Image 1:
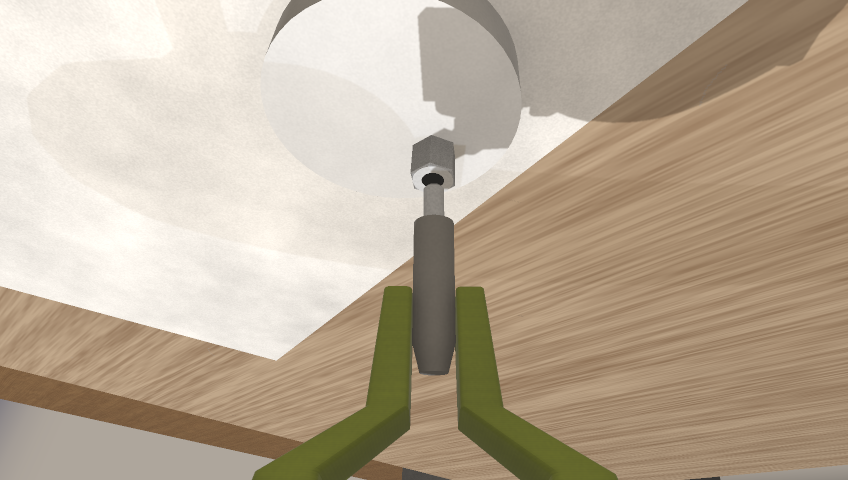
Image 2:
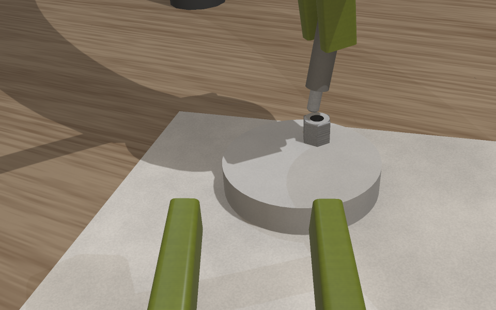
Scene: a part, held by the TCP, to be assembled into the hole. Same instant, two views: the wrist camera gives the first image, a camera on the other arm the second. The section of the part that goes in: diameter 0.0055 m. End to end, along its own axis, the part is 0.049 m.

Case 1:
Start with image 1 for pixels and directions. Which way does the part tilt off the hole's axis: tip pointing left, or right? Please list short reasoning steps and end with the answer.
Tip at (433, 186)
30 mm back along its center line: (433, 293)
If it were straight, that would be at (429, 283)
The difference has a component of 5.2 px right
At about 4.16 px/mm, that's 5.2 / 4.16 = 1.2 mm
Its rear end leans asin(1.2 / 30) = 2° that way, so its tip points left
Answer: left
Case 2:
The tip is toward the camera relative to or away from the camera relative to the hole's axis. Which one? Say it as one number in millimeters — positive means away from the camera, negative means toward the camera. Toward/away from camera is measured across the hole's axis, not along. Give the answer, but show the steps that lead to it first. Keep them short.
Image 1: tip at (433, 186), hole at (432, 180)
Image 2: tip at (312, 110), hole at (316, 118)
Let g be the gap along the axis, d the offset away from image 1's camera, and s the offset to the right in image 1
s ≈ 0.3 mm
In image 1 it looks 1.7 mm out along the axis: 0.74 g + 0.67 d = 1.7
In image 2 it looks -2.0 mm across the axis (right is positive): 0.9 d - 0.43 s = -2.0
Solving: g = 4.2 mm, d = -2.1 mm
Answer: -2.1
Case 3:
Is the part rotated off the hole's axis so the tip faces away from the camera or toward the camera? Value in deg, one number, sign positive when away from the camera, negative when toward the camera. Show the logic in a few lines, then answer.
Tip at (433, 186)
30 mm back along its center line: (433, 293)
If it were straight, that would be at (429, 283)
The difference has a component of 12.3 px away from the camera
At about 2.07 px/mm, that's 12.3 / 2.07 = 5.9 mm
Its rear end leans asin(5.9 / 30) = 11° that way, so its tip points toward the camera
Answer: -11
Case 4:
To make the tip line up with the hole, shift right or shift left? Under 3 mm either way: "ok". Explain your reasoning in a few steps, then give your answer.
Tip at (433, 186), hole at (432, 180)
Gap along the axis ≈ 4.1 mm
Pushed straight in, it lands at (434, 175)
Its miss has a component of 1.3 px right
Scale that way ≈ 3.62 px/mm
Offset = 1.3 / 3.62 = 0.4 mm
Answer: ok
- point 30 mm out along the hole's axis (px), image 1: (428, 272)
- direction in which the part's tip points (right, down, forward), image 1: [0.01, -0.91, 0.40]
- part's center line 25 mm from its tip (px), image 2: (323, 56)
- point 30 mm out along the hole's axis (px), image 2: (318, 55)
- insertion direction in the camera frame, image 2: [0.05, 0.84, 0.54]
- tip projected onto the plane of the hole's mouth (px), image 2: (312, 118)
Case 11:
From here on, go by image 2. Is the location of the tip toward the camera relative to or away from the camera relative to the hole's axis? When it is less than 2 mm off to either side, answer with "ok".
ok
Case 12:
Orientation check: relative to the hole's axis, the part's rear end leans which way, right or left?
right
